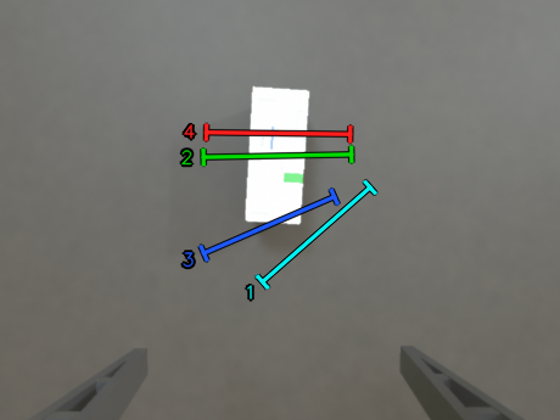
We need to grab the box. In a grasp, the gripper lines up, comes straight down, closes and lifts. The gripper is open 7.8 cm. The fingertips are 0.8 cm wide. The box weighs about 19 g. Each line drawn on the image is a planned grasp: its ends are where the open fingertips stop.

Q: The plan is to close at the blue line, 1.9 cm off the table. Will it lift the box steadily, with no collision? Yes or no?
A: No
